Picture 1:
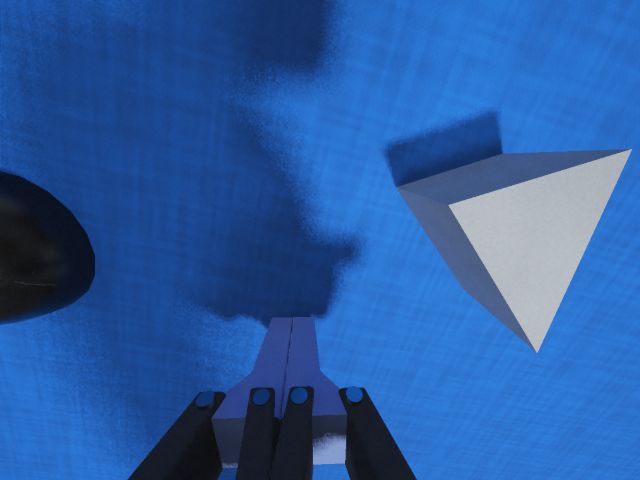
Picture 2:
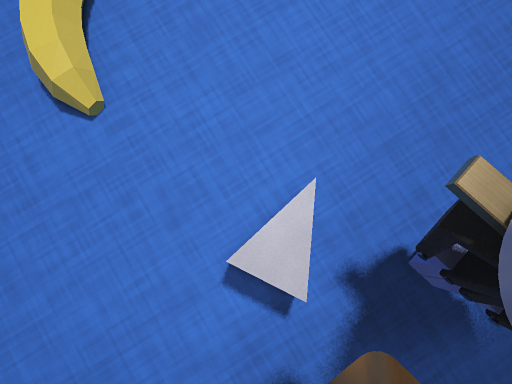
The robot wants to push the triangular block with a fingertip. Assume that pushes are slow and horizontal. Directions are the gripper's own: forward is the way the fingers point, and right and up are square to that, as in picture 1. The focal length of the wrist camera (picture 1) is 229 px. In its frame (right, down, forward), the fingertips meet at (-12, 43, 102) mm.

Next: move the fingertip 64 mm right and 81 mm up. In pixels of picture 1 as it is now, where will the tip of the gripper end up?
(475, 137)

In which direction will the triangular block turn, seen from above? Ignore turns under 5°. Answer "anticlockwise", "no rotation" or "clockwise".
clockwise
